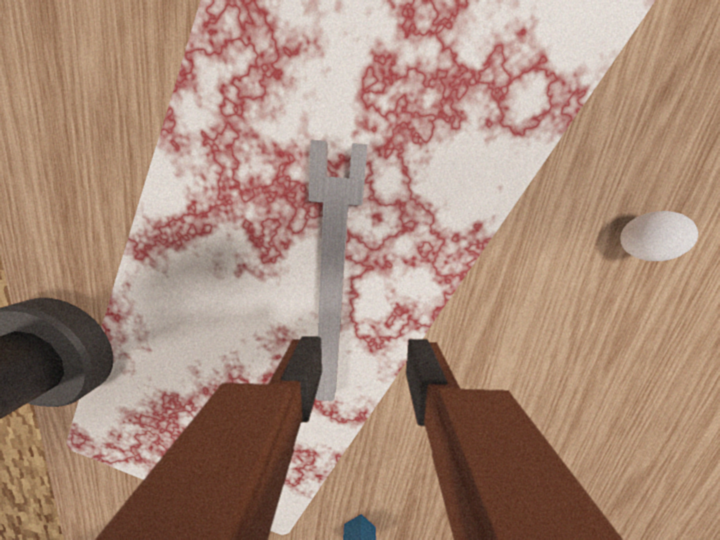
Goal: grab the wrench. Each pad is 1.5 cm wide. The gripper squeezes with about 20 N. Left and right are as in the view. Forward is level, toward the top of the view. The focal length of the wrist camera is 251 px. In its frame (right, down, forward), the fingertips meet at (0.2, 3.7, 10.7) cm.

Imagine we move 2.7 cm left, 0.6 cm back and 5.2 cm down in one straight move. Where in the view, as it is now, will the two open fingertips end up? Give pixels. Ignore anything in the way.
(294, 315) and (350, 316)

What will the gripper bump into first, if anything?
Nothing

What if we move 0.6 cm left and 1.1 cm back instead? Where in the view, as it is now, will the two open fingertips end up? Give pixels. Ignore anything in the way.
(310, 377) and (392, 379)

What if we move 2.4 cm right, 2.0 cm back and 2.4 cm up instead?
(380, 444) and (483, 448)

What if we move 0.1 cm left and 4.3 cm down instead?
(332, 312) and (393, 314)

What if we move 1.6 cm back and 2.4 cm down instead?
(331, 354) and (398, 355)
